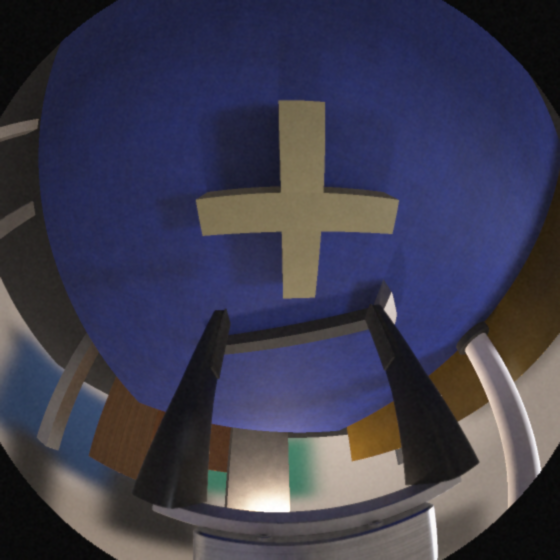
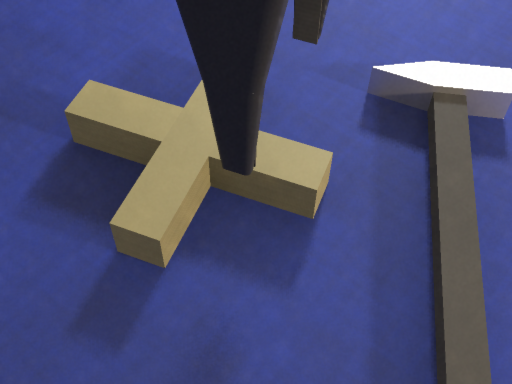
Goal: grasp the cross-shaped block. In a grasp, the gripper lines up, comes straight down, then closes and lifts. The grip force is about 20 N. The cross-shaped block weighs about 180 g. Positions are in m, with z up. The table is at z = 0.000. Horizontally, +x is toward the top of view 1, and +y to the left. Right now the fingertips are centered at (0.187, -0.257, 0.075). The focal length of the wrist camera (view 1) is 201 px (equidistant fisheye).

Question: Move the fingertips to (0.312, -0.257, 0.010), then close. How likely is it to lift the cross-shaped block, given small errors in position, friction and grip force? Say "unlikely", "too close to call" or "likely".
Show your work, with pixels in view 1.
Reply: Open fingertips: (233, 108) and (358, 110)
Their height above the table: 0.010 m
Way in: clear.
The fingers overlap it by 0.016 m from their tips.
Width at the pads: 0.027 m
Once gripped, the pads press on it head-on.
Weight: about 180 g
Center of mass: (300, 207), 0.075 m horizontally from the middle of where it's gripped
The pads can hold that.
Answer: likely

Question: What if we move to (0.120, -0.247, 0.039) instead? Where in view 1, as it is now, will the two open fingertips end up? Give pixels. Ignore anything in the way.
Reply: (237, 337) and (326, 335)

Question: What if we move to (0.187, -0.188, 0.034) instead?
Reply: (162, 278) and (261, 275)

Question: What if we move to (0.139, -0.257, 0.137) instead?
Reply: (230, 435) and (366, 427)

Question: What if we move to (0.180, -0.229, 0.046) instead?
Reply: (202, 294) and (317, 291)

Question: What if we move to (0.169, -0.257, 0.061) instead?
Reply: (236, 319) and (354, 315)

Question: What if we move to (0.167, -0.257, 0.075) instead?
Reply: (234, 336) and (359, 331)

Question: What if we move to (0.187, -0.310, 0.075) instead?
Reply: (315, 316) and (427, 307)

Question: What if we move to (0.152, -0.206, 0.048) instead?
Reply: (186, 319) and (285, 319)
